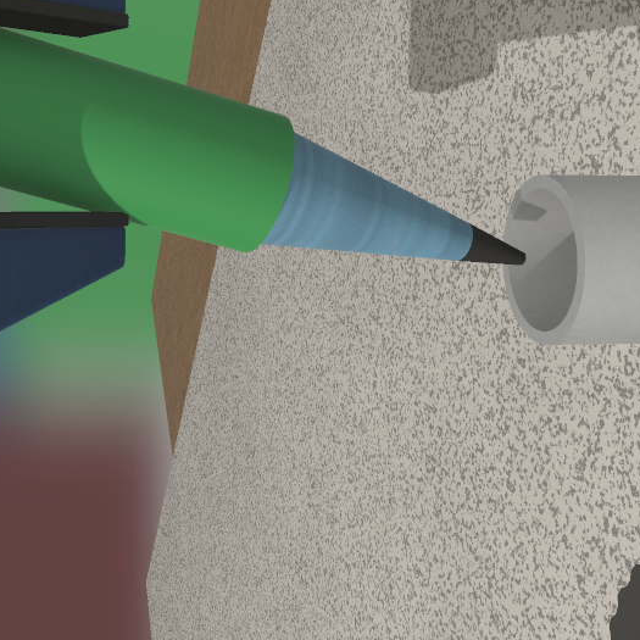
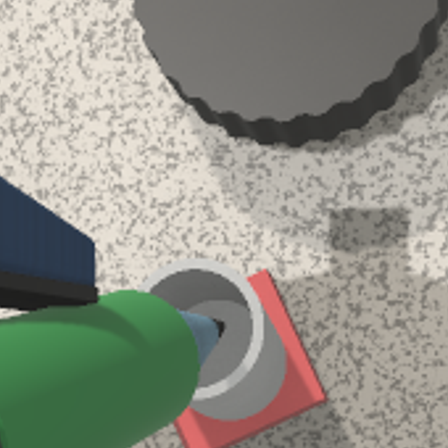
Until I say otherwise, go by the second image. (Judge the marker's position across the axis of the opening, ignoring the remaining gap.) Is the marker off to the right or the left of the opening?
It's off to the right.
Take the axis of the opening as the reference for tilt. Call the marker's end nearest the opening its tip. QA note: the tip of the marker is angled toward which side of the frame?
Right
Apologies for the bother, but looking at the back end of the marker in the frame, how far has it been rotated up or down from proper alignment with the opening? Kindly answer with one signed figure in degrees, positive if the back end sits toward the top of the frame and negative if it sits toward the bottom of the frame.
-15.0°
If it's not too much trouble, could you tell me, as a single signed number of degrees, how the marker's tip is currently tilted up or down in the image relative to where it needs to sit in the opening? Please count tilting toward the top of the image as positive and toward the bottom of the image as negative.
+15.0°
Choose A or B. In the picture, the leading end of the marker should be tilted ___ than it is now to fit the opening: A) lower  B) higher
A
